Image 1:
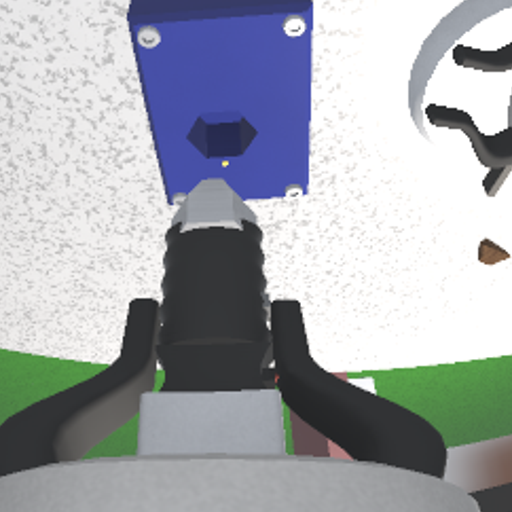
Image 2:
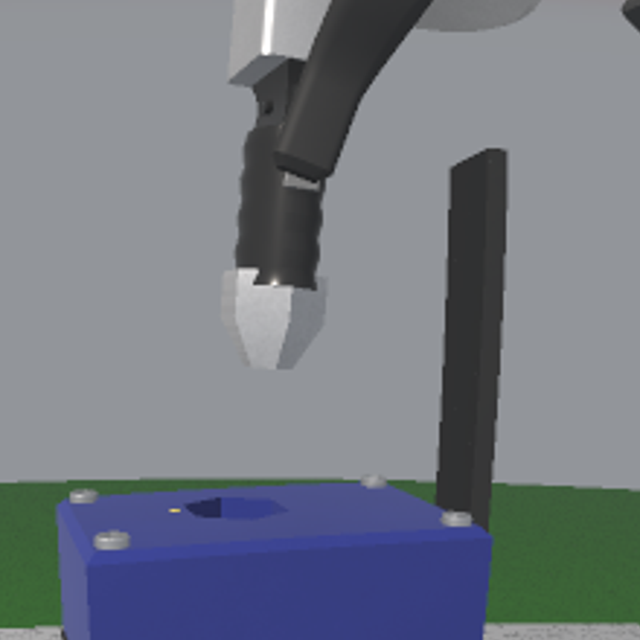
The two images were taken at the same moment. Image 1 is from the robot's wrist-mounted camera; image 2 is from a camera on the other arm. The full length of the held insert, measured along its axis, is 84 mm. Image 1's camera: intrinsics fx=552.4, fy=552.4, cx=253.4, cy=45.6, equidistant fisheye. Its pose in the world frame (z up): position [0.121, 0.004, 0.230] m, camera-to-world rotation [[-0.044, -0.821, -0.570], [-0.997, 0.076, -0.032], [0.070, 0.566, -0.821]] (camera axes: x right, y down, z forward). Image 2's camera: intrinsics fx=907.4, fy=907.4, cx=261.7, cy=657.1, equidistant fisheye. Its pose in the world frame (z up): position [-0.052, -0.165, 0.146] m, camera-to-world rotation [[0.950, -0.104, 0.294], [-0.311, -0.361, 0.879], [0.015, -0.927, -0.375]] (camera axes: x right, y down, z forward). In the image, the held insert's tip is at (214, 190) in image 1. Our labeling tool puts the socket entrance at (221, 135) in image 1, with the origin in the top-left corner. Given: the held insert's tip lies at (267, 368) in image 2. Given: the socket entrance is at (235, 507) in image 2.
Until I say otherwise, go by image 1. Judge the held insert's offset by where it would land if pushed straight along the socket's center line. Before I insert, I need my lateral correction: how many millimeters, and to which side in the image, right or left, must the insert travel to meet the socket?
2.8 mm, right

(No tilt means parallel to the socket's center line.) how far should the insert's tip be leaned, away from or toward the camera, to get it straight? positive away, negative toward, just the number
-4°

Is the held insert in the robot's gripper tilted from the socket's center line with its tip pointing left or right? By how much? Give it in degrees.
Right, 1 degree

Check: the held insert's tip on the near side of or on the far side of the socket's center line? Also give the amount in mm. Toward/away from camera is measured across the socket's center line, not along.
Near side, 7.1 mm

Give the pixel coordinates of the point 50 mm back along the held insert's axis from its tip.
(214, 358)

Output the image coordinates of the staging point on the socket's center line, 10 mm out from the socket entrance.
(222, 158)

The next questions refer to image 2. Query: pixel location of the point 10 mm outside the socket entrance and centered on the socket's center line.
(235, 460)

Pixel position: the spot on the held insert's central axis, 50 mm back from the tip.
(286, 132)

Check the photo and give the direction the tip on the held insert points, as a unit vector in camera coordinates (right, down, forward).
[-0.08, 0.94, 0.34]

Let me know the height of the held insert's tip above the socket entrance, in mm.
28.7 mm

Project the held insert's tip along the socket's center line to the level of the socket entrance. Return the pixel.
(265, 503)

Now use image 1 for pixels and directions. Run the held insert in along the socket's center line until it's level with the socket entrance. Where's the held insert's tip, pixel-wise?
(212, 118)

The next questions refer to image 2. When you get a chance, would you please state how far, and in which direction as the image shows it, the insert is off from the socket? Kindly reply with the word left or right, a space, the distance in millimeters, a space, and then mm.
right 6.3 mm

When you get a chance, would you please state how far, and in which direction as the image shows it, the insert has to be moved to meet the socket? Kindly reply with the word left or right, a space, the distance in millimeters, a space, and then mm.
left 6.3 mm
